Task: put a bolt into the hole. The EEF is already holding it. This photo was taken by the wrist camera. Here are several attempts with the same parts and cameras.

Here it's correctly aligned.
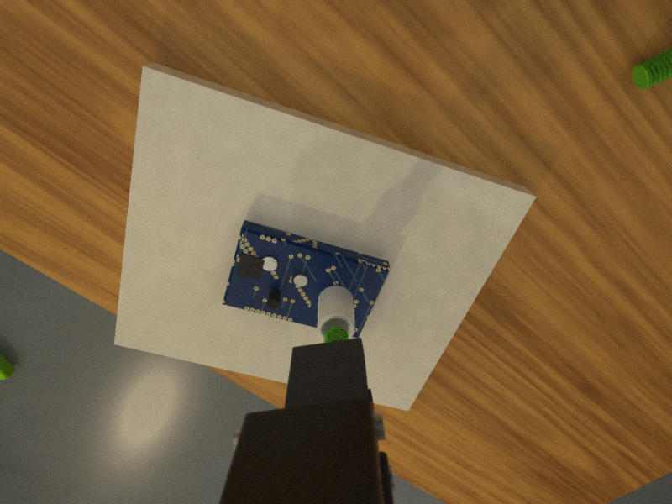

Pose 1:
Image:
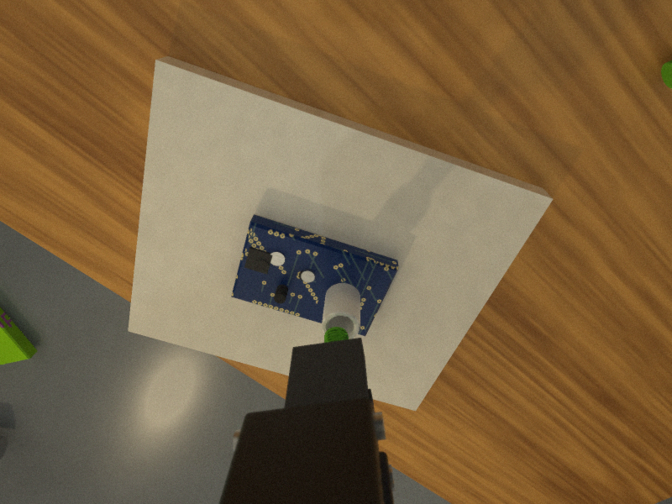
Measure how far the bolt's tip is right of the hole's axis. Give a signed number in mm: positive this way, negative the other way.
-1.3
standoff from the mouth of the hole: 2.9 mm

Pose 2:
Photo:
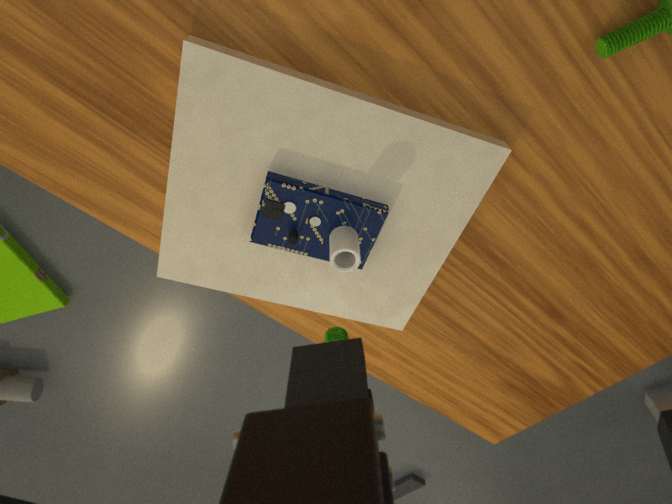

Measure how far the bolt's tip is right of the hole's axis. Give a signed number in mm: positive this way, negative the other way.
-4.7
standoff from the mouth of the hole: 43.0 mm

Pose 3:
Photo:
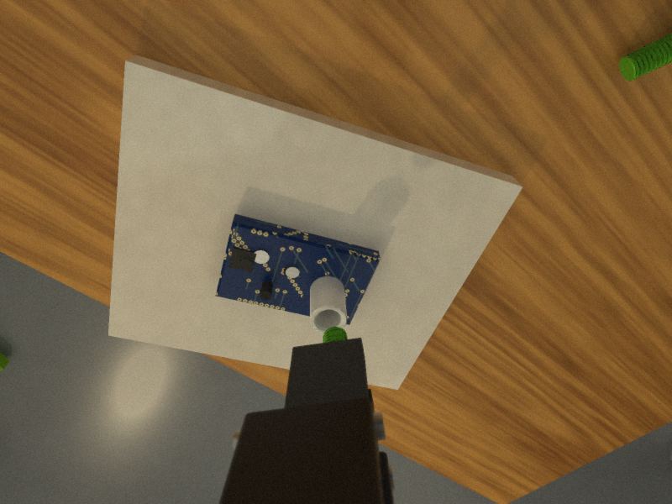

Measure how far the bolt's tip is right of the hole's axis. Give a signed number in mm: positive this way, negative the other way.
1.9
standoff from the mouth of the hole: 7.5 mm

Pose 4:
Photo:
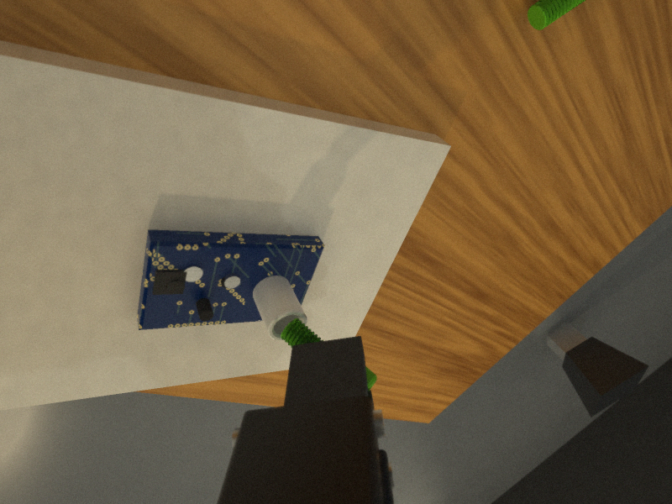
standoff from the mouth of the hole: 1.9 mm

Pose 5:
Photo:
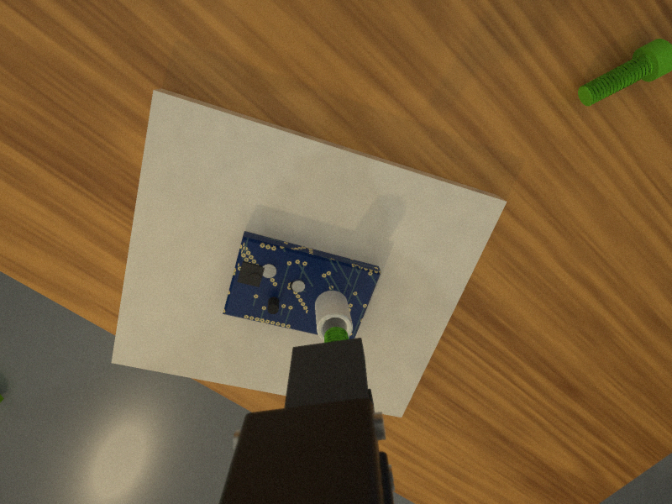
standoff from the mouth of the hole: 10.6 mm

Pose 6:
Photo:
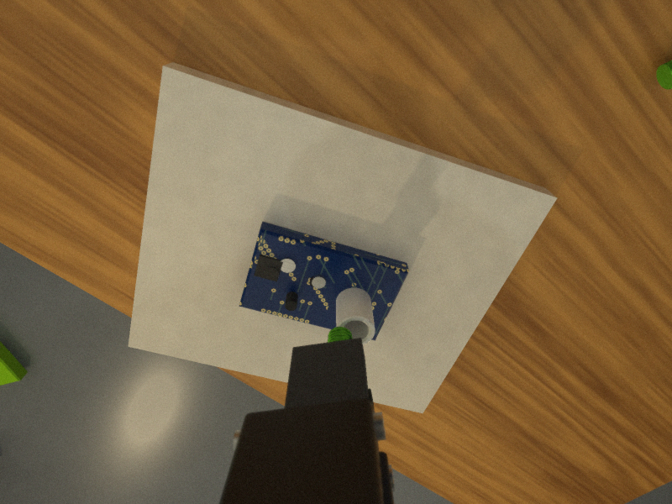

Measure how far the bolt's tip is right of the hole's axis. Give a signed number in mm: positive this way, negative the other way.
-5.1
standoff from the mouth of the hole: 1.4 mm

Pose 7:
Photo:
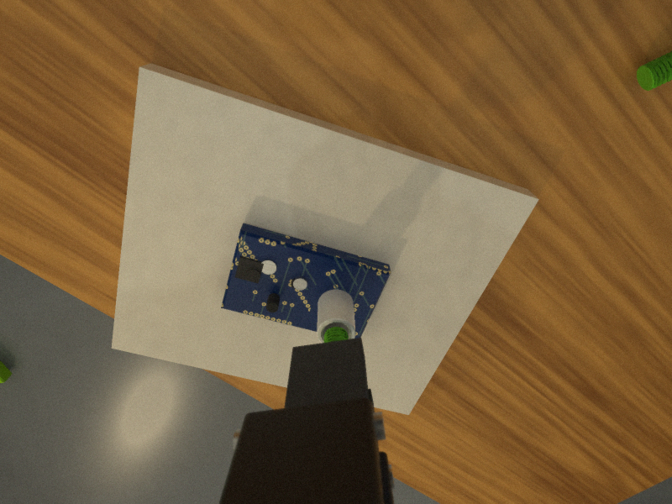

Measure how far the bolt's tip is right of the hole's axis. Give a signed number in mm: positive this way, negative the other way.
0.0
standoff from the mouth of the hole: 0.6 mm
